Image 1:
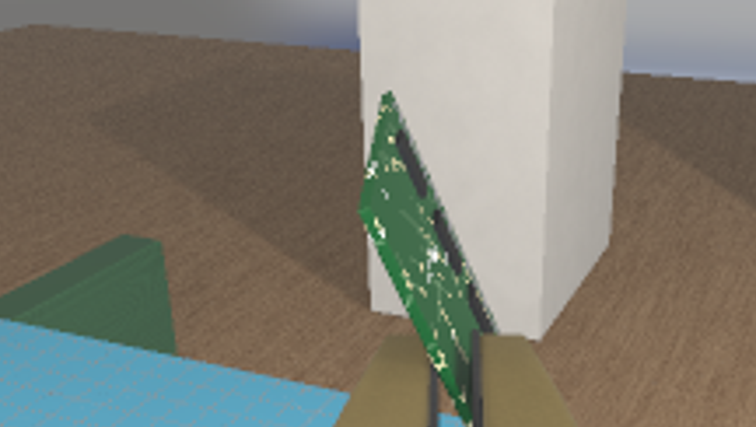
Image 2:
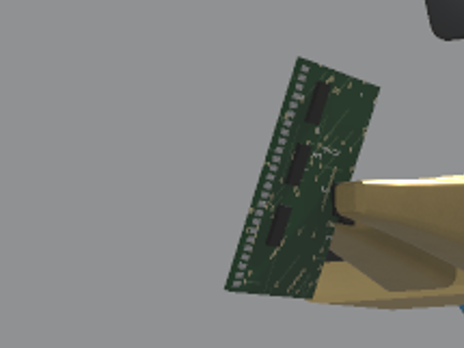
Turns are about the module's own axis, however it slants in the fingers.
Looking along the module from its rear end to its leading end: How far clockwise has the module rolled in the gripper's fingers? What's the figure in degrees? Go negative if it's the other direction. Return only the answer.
-22.2
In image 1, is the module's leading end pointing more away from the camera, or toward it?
away
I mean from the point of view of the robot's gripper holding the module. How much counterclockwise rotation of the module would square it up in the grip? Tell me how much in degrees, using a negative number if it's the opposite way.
-22.2
